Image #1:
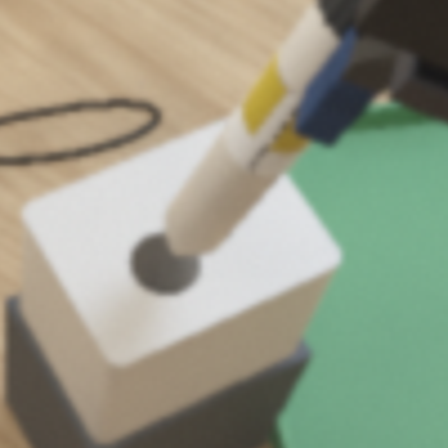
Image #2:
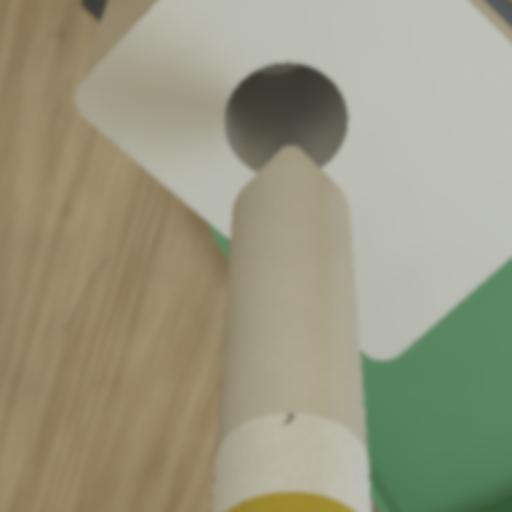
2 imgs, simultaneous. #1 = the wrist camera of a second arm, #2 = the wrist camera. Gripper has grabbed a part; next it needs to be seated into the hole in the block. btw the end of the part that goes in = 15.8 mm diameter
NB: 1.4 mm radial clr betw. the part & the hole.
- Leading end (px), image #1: (177, 247)
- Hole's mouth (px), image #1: (165, 263)
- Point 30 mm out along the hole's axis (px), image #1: (179, 201)
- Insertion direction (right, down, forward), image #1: [-0.03, 0.47, 0.88]
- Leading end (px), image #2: (291, 157)
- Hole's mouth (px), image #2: (286, 122)
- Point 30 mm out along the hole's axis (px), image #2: (298, 204)
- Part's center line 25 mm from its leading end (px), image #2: (291, 266)
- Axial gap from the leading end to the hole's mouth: 0.0090 m
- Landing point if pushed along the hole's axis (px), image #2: (288, 134)
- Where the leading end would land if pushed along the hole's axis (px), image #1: (173, 264)
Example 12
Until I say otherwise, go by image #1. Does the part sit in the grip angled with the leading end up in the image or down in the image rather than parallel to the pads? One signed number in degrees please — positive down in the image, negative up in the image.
0
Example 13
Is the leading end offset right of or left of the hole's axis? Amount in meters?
0.0021 m right
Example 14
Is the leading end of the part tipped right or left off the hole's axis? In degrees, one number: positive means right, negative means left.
-11
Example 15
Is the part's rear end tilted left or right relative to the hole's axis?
Right
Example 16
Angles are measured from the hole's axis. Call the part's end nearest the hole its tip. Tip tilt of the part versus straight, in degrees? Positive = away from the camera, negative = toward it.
+4°
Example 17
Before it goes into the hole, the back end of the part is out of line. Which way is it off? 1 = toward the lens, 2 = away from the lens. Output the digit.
1
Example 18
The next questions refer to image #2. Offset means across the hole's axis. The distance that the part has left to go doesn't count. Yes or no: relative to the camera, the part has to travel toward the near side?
Yes
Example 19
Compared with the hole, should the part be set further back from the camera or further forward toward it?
Further forward
